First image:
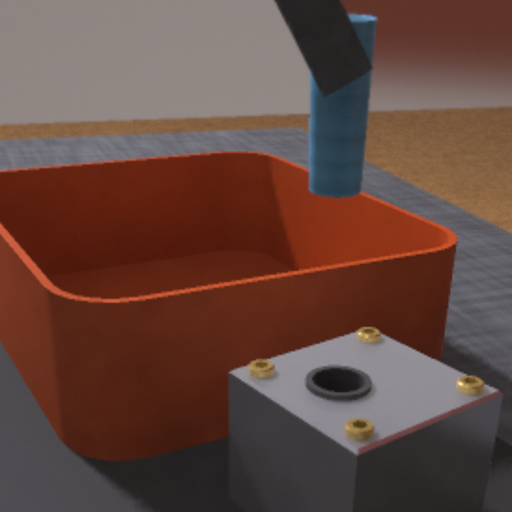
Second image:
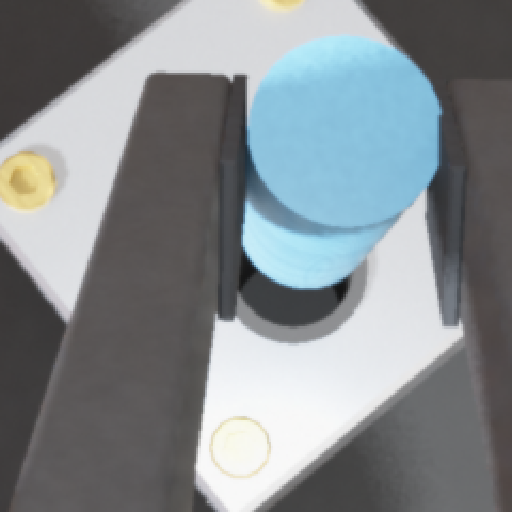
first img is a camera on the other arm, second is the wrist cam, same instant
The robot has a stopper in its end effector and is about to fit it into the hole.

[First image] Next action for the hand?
Swing the stopper's upper end 3 deg to the far side, pivoting on its tip. Shift the stopper 3.6 mm right. Then slide it straight in.
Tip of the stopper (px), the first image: [335, 189]
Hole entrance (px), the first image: [338, 380]
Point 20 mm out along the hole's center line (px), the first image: [344, 299]
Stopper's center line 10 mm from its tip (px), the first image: [337, 140]
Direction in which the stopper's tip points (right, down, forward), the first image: [-0.01, 0.86, 0.51]
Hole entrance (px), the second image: [293, 267]
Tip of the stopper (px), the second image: [306, 220]
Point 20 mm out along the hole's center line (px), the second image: [297, 232]
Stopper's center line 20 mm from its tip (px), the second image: [328, 170]
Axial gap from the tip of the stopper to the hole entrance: 44.4 mm
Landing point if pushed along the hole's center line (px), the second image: [295, 302]
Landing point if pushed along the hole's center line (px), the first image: [323, 379]
